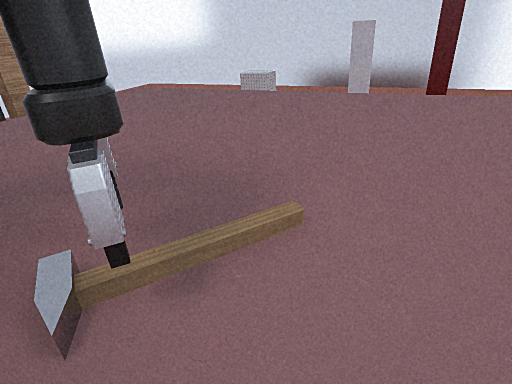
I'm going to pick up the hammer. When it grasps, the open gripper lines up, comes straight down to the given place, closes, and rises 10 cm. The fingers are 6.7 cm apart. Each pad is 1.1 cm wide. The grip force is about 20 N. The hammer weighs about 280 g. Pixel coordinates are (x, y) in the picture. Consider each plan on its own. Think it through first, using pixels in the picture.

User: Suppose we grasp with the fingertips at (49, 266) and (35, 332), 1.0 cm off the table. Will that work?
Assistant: Way in: clear.
The fingers overlap it by 1.1 cm from their tips.
They meet a corner or a slope.
That's too steep for friction to hold.
Answer: No.

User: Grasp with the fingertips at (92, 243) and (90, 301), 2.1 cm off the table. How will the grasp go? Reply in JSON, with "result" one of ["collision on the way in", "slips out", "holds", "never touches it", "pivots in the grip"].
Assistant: Way in: clear.
Between the pads: nothing. They close 0.5 cm short of it.
Answer: {"result": "never touches it"}
